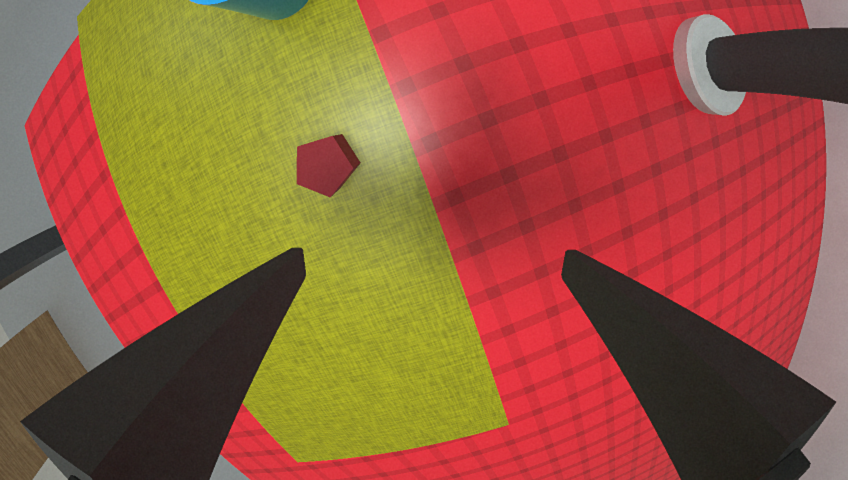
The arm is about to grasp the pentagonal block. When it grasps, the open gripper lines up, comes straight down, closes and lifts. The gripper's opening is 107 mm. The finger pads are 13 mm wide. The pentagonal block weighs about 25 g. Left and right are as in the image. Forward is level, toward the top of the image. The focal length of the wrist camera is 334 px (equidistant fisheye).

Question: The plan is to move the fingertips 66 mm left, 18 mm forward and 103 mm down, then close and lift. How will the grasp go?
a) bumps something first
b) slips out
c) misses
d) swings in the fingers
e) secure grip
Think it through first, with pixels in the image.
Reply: Open fingertips: (262, 179) and (410, 176)
Their height above the table: 7 mm
Way in: clear.
The fingers overlap it by 21 mm from their tips.
Width at the pads: 36 mm
Once gripped, the pads press on it about 20° from head-on.
Weight: about 25 g
Center of mass: (327, 163), 11 mm horizontally from the middle of where it's gripped
The pads can hold that.
Answer: e
